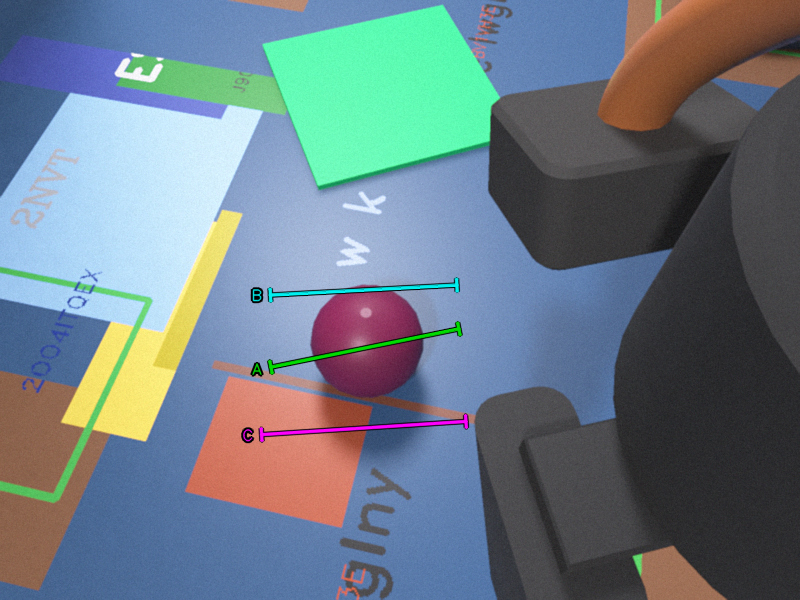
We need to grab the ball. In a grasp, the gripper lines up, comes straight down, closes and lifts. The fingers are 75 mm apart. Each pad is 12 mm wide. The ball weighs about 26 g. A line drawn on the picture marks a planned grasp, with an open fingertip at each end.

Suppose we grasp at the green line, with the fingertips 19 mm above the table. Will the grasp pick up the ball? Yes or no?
Yes

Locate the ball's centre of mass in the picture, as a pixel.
(367, 341)
